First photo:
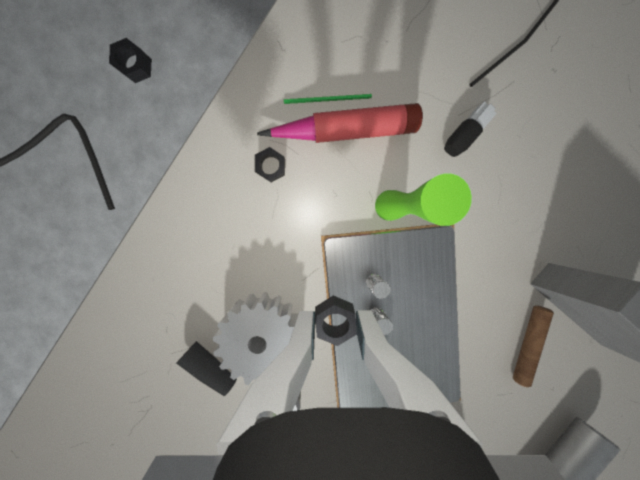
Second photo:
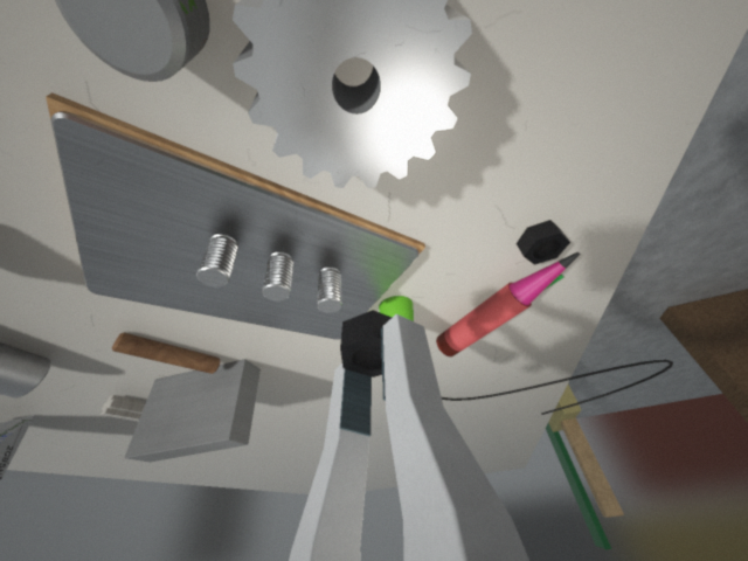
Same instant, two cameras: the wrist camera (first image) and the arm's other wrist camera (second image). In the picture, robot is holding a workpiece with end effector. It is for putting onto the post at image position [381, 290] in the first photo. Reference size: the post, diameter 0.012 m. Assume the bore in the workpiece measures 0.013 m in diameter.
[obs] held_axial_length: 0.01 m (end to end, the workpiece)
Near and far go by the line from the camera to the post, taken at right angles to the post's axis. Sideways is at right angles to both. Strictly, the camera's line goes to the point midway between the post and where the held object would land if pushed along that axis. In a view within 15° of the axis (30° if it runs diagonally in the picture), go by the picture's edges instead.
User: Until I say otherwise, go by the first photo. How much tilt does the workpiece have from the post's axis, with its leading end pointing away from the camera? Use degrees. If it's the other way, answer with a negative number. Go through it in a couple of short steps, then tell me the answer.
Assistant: Leading end at (334, 314)
10 mm back along its center line: (335, 325)
If it were straight, that would be at (336, 322)
The difference has a component of 2.0 px farther from the camera
At about 2.02 px/mm, that's 2.0 / 2.02 = 1.0 mm
Its back end leans asin(1.0 / 10) = 6° that way, so its leading end points closer to the camera
Answer: -6
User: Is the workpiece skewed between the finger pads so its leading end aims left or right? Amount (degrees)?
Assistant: 0°
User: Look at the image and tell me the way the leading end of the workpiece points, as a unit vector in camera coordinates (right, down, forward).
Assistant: [0.01, -0.25, 0.97]
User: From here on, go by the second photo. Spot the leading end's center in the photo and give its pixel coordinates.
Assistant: (373, 331)
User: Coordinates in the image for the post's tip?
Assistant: (329, 306)
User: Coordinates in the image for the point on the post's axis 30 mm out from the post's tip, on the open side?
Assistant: (329, 367)
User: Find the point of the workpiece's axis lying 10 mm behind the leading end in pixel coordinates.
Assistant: (373, 358)
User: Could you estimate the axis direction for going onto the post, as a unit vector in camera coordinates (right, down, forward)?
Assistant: [-0.09, -0.76, 0.64]
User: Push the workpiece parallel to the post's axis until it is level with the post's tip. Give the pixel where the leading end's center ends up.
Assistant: (365, 261)
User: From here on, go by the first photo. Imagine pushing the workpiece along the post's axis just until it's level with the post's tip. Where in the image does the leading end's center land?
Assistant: (329, 294)
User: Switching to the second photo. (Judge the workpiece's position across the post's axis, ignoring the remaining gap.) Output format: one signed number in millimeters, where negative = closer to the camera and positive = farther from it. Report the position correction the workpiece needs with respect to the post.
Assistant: 29.5
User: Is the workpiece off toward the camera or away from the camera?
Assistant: toward the camera
